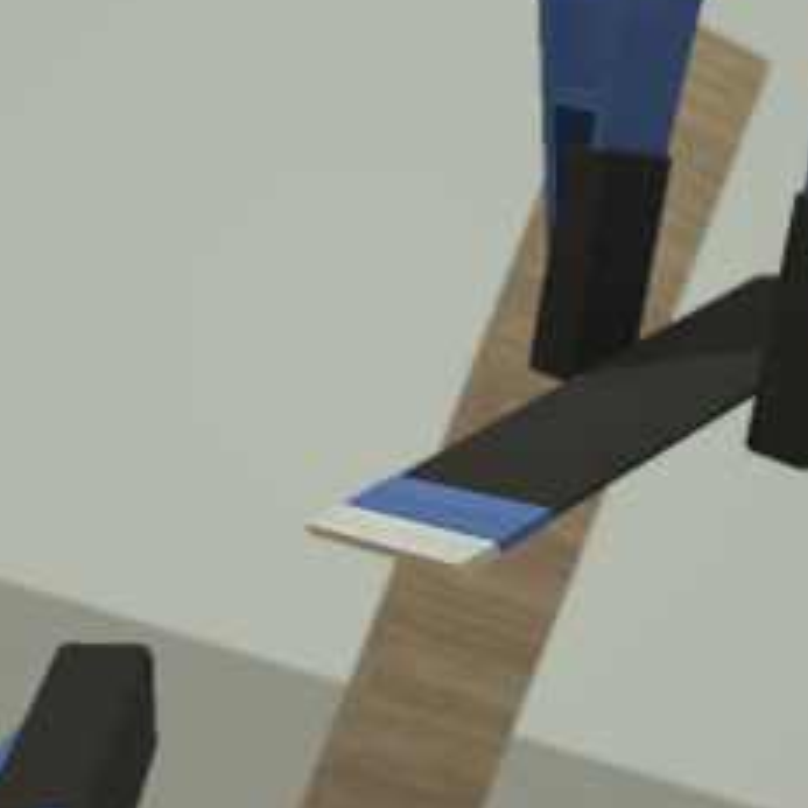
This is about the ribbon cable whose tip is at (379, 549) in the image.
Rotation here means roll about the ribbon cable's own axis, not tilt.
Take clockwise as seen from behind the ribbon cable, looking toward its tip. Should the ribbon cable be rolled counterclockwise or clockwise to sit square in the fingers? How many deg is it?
Counterclockwise, 11 degrees
